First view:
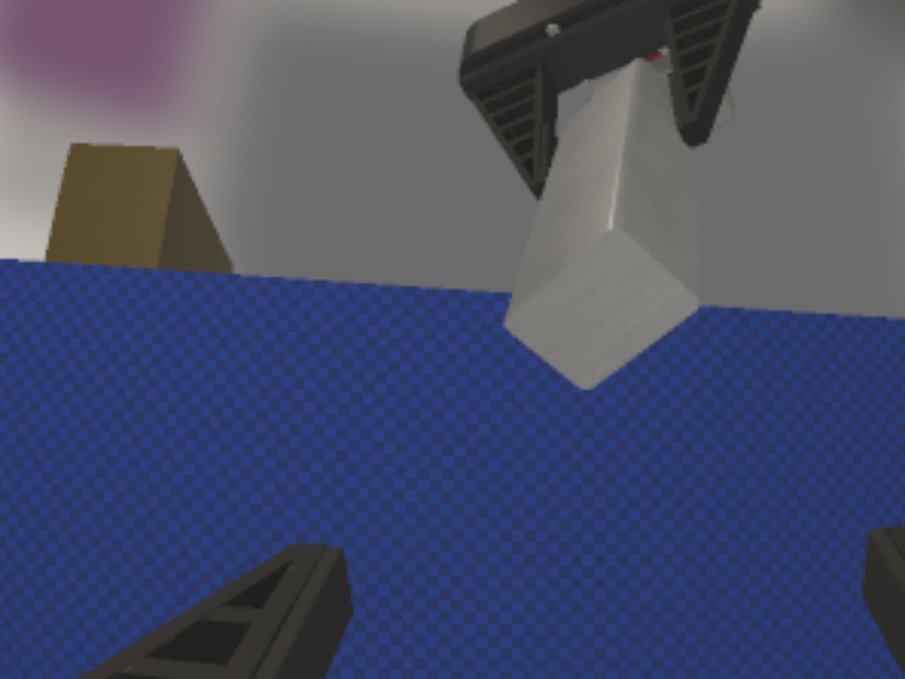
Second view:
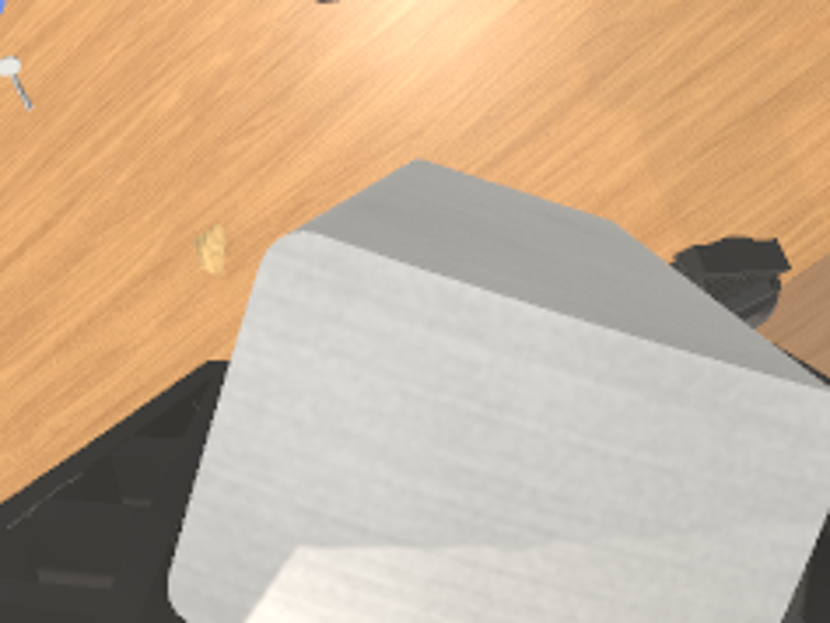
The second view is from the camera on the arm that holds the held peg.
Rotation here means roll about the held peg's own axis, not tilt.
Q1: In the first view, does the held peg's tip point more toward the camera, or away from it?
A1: toward
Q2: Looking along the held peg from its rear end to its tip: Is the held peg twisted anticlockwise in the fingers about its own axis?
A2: no
